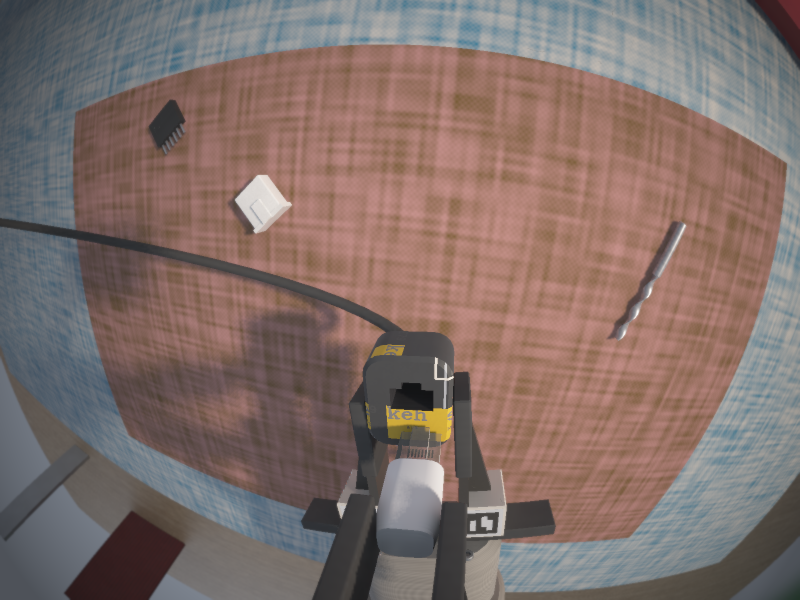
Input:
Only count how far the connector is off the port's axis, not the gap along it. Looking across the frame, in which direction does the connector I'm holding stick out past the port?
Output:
To the right.

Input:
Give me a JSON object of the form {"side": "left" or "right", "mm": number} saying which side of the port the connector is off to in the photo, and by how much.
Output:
{"side": "right", "mm": 4.9}

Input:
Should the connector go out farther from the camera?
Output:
No
